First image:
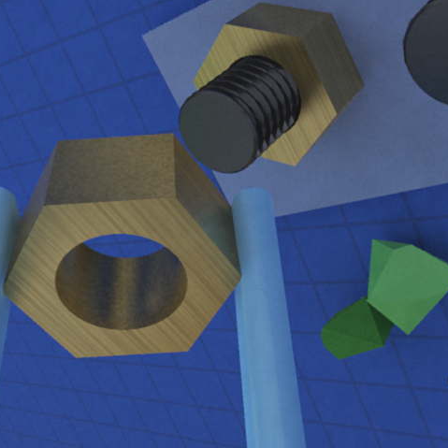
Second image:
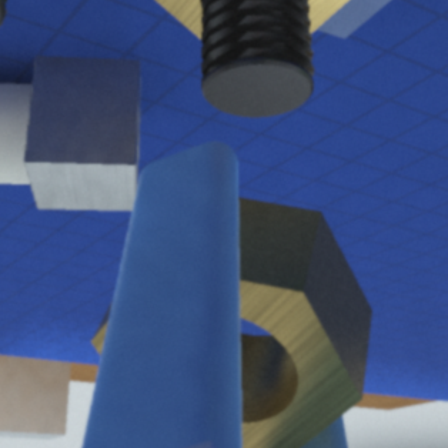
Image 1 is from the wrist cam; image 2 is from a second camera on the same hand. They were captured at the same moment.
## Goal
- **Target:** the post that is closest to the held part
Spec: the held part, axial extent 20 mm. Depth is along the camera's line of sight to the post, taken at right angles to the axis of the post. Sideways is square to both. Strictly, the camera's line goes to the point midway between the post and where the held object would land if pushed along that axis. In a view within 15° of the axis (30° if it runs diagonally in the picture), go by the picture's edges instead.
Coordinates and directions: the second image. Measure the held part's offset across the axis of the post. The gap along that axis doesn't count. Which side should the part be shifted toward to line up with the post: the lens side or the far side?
the far side
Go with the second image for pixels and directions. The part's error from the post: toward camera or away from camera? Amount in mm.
Toward camera, 1.6 mm.
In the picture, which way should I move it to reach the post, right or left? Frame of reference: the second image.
right
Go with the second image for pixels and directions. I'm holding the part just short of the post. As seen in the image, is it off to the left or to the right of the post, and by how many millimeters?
To the left, 2.9 mm
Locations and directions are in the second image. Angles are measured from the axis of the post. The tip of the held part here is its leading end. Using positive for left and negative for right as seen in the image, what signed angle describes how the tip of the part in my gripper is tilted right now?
-13°
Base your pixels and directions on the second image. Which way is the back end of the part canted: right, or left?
It's canted left.
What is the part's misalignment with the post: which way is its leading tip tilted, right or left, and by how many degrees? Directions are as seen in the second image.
Right, 13 degrees
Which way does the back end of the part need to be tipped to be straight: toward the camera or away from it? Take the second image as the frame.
The back end needs to be tipped away from the camera.
